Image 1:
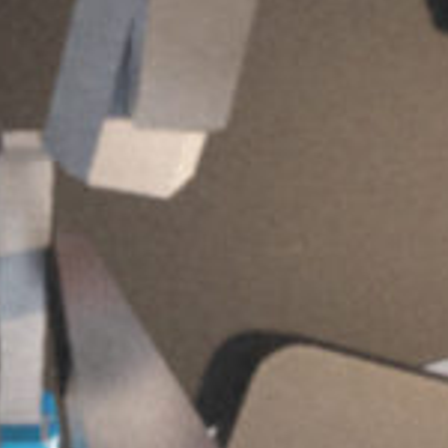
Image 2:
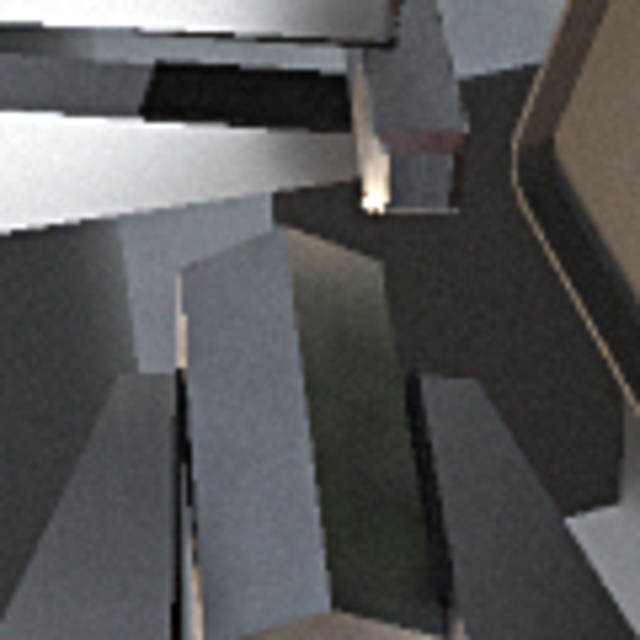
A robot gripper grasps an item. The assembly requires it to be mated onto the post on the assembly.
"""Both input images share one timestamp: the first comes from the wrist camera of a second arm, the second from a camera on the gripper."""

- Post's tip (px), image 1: (21, 139)
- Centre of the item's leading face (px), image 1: (116, 163)
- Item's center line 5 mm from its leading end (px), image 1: (125, 132)
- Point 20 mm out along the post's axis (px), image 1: (25, 20)
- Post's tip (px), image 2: (418, 181)
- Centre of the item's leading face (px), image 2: (276, 300)
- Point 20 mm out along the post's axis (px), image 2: (443, 312)
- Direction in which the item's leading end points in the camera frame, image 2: [-0.04, -0.79, 0.61]
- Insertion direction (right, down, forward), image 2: [0.02, -0.66, 0.75]
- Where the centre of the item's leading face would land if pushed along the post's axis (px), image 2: (275, 287)
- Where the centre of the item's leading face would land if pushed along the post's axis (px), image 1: (115, 177)
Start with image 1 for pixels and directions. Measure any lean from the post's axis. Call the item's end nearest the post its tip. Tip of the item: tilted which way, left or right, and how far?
10.2° to the left
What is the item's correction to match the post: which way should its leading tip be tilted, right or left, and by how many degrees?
Right, 10.2 degrees
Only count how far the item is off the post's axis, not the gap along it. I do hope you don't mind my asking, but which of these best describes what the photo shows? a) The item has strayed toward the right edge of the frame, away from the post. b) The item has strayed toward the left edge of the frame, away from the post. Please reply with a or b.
a
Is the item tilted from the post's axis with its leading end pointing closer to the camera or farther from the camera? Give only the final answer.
Closer
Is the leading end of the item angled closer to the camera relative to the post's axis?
Yes
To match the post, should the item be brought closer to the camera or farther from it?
Farther
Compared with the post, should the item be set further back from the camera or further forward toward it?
Further back
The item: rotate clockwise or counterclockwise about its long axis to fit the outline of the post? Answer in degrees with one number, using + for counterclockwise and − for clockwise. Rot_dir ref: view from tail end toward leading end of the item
1.6
